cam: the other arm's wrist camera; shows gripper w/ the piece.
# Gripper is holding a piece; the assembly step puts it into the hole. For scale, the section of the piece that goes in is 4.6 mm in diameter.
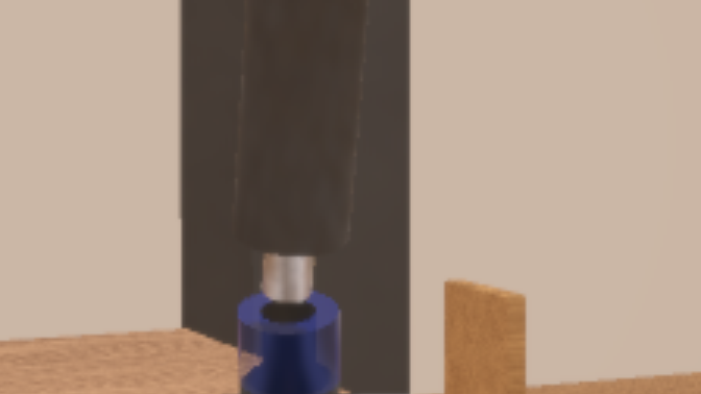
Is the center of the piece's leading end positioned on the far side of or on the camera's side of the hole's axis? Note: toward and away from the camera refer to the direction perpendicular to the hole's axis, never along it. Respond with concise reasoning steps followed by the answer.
Tip at [286, 291], hole at [288, 310]
Gap along the axis ≈ 3.4 mm
Pushed straight in, it lands at [287, 325]
Its miss has a component of 14.6 px towards the camera
Scale that way ≈ 4.87 px/mm
Offset = 14.6 / 4.87 = 3.0 mm
=> camera's side
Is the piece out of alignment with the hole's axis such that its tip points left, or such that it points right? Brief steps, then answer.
Tip at [286, 291]
20 mm back along its center line: [301, 85]
If it were straight, that would be at [282, 85]
The difference has a component of 19.0 px right
At about 11.45 px/mm, that's 19.0 / 11.45 = 1.7 mm
Its tail end leans asin(1.7 / 20) = 5° that way, so its tip points left
=> left
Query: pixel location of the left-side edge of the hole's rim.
[260, 311]
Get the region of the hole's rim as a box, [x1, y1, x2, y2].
[260, 298, 315, 323]
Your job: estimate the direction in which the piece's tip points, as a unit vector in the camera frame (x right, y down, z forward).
[-0.06, 0.93, 0.36]
